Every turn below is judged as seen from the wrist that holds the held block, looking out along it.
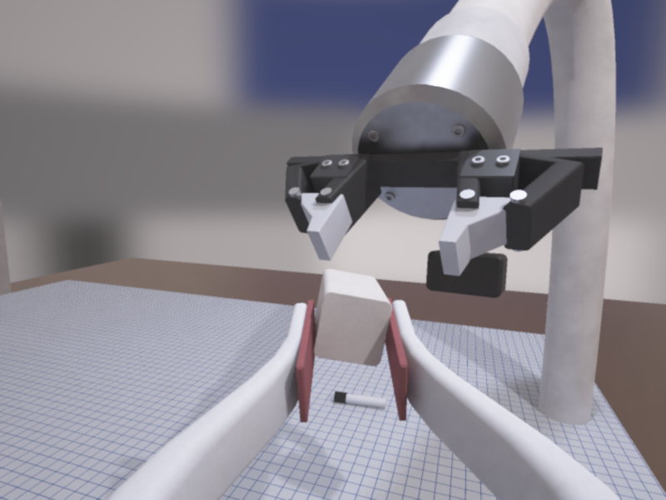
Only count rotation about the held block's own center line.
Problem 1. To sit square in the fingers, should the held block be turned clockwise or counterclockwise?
Counterclockwise
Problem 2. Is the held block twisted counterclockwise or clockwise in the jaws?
Clockwise
